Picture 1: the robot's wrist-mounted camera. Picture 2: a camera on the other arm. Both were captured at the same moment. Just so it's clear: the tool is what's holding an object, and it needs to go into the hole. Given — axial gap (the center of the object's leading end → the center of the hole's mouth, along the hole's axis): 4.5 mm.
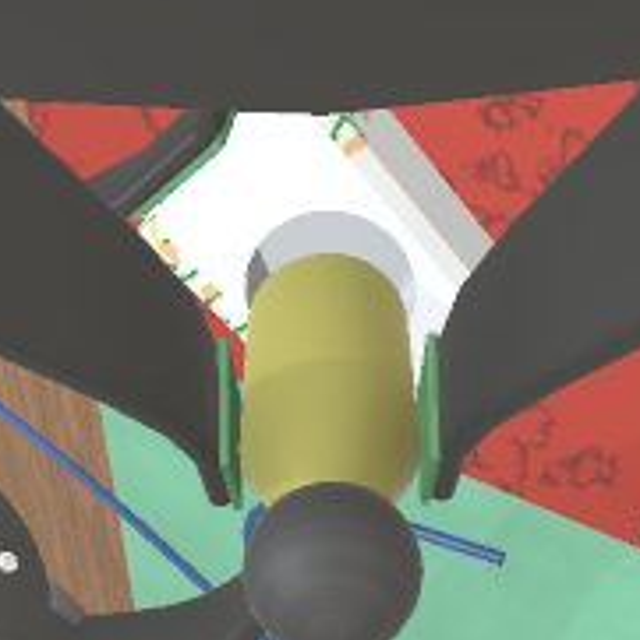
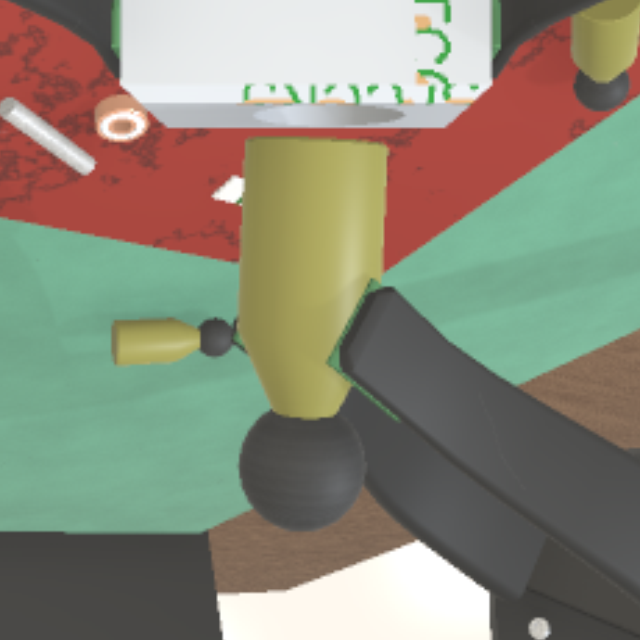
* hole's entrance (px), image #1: (329, 293)
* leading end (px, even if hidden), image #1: (327, 326)
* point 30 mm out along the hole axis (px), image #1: (316, 413)
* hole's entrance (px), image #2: (328, 116)
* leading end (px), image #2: (316, 141)
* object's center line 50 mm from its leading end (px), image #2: (302, 445)
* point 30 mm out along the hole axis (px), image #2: (328, 297)
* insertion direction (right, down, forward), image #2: [0.00, -1.00, 0.03]
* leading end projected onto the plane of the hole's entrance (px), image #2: (316, 114)
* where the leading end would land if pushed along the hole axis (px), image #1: (329, 310)

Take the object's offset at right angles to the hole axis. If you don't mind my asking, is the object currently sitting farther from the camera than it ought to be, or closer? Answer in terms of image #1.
farther

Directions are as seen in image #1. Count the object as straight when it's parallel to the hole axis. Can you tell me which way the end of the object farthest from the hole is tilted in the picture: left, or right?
Right

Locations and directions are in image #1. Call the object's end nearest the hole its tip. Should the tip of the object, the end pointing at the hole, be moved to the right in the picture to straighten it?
Yes

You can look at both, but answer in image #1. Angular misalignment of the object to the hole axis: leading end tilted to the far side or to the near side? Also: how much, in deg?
far side, 1 degree
